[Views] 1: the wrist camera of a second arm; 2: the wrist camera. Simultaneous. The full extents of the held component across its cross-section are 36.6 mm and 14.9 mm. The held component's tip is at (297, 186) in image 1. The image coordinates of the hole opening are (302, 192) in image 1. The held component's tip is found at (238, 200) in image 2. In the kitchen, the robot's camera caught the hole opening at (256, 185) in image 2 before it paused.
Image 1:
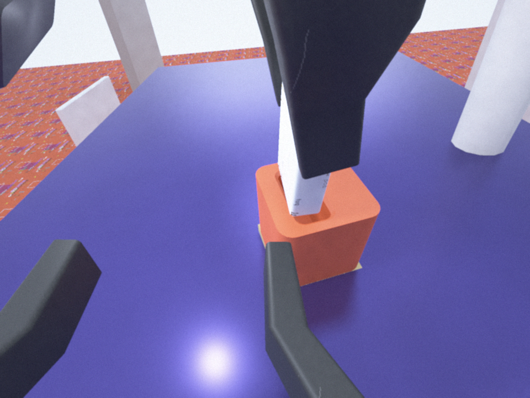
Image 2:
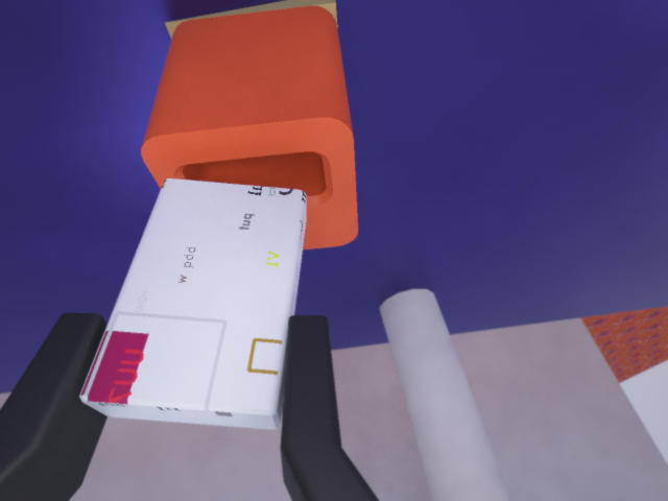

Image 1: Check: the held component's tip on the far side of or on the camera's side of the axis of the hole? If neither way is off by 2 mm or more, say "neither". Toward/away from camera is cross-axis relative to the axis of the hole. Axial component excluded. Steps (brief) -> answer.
Image 1: tip at (297, 186), hole at (302, 192)
Image 2: tip at (238, 200), hole at (256, 185)
Let g be the gap along the axis, d the offset away from image 1's camera, and s the offset to the right in image 1
s ≈ -3.2 mm
In image 1 it looks 3.0 mm out along the axis: 0.7 g + 0.71 d + 0.01 s = 3.0
In image 2 it looks -4.6 mm across the axis (right is positive): 0.99 d - 0.16 s = -4.6
Solving: g = 9.6 mm, d = -5.2 mm
So: camera's side

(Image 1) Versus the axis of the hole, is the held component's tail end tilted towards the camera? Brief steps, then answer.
Tip at (297, 186)
10 mm back along its center line: (299, 173)
If it were straight, that would be at (298, 171)
The difference has a component of 1.7 px towards the camera
At about 1.35 px/mm, that's 1.7 / 1.35 = 1.3 mm
Its tail end leans asin(1.3 / 10) = 7° that way, so its tip points away from the camera
So: yes

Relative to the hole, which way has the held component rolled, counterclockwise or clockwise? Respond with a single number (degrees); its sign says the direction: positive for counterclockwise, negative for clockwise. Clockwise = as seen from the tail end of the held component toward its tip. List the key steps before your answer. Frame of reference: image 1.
Across its tip, its midline runs from (285, 187) to (309, 184)
Matched to the hole, that would run from (285, 189) to (309, 183)
So it's rolled about 8° clockwise
So: -8

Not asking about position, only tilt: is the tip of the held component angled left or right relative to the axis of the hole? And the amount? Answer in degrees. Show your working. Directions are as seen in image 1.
Tip at (297, 186)
10 mm back along its center line: (299, 173)
If it were straight, that would be at (298, 171)
The difference has a component of 1.1 px right
At about 2.04 px/mm, that's 1.1 / 2.04 = 0.5 mm
Its tail end leans asin(0.5 / 10) = 3° that way, so its tip points left
So: 3° left

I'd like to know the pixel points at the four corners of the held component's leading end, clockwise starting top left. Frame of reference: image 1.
(279, 163), (302, 160), (318, 212), (291, 215)

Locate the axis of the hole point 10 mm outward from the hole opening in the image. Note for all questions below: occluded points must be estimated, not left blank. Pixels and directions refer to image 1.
(304, 179)

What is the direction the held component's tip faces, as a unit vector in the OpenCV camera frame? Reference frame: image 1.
[0.00, 0.58, 0.81]

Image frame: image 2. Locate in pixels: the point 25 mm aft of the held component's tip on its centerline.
(218, 281)

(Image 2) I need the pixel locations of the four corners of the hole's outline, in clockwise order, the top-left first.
(177, 170), (321, 155), (327, 199), (200, 212)

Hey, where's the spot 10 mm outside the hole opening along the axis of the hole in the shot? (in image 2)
(255, 212)

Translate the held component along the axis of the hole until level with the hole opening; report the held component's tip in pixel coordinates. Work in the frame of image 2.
(240, 175)

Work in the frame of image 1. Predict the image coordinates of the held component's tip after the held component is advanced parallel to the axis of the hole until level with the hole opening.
(296, 198)

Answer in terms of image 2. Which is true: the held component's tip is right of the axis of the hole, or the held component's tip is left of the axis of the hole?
left
